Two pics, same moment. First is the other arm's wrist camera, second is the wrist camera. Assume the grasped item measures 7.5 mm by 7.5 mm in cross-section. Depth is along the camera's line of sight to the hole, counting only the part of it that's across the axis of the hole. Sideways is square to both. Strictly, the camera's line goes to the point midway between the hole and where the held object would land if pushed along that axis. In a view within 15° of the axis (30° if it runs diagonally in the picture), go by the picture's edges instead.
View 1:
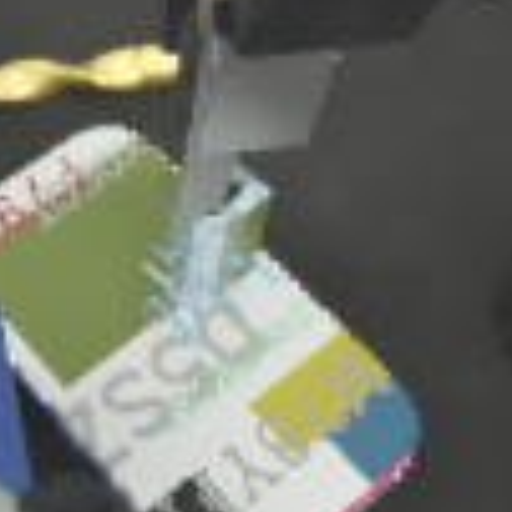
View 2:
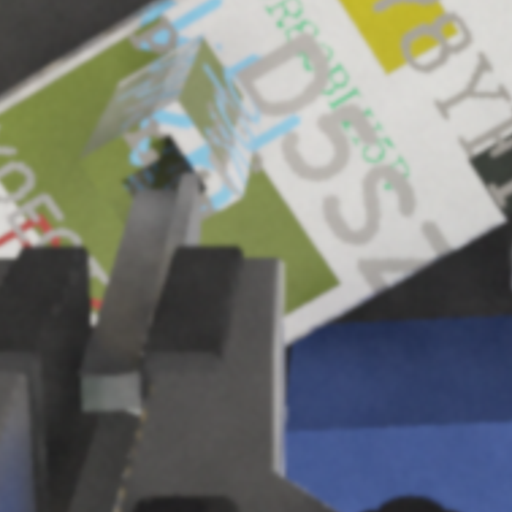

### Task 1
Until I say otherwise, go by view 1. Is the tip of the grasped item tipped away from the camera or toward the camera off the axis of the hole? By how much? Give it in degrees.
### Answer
away, 2°

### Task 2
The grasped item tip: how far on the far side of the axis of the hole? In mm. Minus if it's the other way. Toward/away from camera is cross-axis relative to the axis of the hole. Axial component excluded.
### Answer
-1.8

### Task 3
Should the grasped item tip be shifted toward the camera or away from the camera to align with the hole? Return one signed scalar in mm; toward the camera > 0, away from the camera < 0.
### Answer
-1.8

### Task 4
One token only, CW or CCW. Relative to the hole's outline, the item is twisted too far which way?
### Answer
CW

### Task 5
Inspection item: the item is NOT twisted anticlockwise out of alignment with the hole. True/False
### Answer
True

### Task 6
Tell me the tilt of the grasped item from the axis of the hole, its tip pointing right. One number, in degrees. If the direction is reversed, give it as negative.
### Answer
-2

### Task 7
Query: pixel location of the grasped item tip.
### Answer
[195, 192]

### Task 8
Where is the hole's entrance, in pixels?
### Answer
[211, 187]

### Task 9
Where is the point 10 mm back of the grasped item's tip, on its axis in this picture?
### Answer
[202, 163]

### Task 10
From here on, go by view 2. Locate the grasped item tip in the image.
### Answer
[168, 203]

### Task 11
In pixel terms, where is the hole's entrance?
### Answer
[160, 178]

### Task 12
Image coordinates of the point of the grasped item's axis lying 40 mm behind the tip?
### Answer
[131, 354]

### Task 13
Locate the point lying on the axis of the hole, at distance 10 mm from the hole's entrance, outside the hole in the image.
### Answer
[148, 210]

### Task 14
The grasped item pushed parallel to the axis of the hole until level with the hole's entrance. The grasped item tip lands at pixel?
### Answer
[168, 202]

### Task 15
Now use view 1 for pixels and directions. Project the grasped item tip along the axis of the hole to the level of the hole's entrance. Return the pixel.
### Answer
[195, 193]

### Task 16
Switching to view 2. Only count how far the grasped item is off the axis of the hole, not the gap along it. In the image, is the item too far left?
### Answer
No
